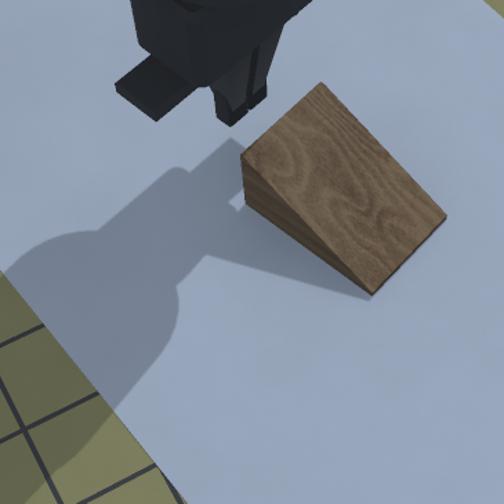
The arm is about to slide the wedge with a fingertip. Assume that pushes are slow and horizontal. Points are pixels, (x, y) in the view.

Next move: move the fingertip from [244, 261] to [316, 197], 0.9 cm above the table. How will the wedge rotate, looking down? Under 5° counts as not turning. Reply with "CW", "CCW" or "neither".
neither
